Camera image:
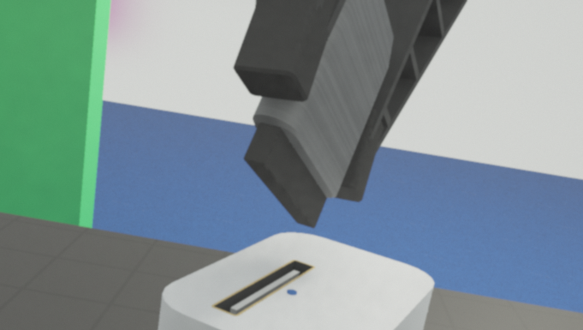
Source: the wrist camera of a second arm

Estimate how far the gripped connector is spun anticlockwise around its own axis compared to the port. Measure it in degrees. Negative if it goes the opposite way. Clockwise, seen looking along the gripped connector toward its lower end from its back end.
0
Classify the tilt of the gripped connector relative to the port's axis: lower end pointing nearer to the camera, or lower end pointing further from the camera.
Nearer
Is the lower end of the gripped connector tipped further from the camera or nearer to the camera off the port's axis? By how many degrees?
30 deg nearer
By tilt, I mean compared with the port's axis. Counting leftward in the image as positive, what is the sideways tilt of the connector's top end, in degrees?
-13°
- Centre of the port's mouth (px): (268, 284)
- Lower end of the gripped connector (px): (282, 197)
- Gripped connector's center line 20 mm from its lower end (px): (321, 106)
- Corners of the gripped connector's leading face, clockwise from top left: (242, 159), (264, 165), (314, 229), (296, 223)
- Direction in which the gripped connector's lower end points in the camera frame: [-0.39, 0.90, -0.22]
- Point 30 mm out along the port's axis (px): (293, 136)
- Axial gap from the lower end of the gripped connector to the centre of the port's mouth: 18.0 mm
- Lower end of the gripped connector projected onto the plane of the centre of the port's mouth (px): (267, 284)
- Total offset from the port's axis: 0.1 mm
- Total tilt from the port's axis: 32 deg
